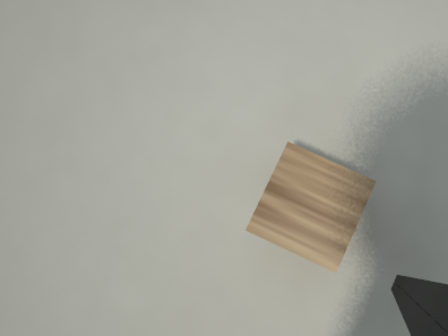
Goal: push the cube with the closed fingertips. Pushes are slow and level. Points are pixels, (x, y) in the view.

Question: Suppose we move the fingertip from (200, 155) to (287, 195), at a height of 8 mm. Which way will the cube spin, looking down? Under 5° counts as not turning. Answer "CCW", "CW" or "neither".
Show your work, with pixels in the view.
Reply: In the view, it goes mostly right.
The center of mass is at (313, 207).
The push's line passes through the center of mass.
Pushing right, through the center of mass, slides it with almost no turn.
Answer: neither
